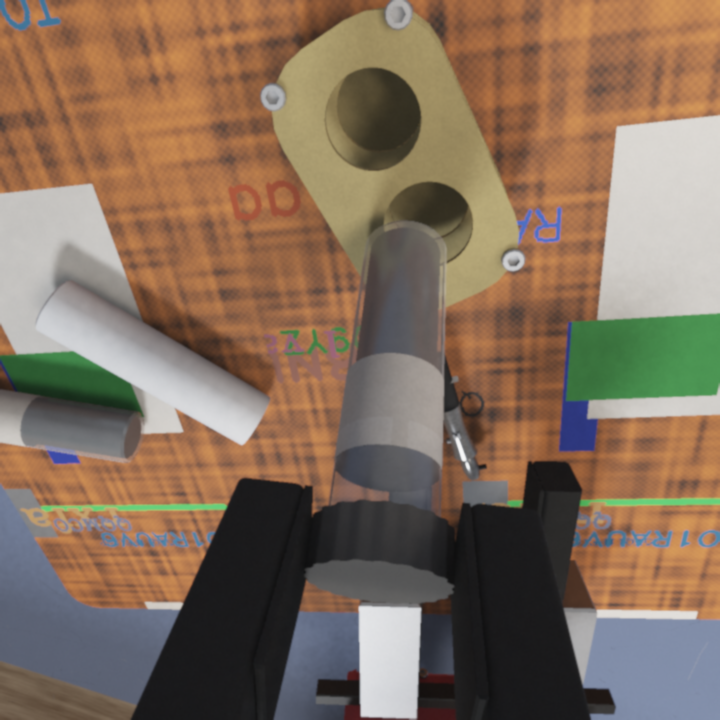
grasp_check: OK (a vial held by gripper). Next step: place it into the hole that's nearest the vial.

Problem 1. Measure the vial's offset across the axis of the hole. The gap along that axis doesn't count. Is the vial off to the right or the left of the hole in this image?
The left

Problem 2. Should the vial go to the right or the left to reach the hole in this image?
The right

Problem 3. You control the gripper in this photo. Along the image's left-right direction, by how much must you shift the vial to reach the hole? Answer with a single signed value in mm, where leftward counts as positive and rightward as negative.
-5.9 mm

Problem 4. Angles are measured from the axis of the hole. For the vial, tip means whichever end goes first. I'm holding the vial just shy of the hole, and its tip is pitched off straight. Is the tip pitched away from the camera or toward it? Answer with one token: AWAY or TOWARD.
TOWARD

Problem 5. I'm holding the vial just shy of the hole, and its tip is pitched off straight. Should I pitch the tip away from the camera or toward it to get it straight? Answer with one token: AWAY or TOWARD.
AWAY

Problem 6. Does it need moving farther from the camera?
No.
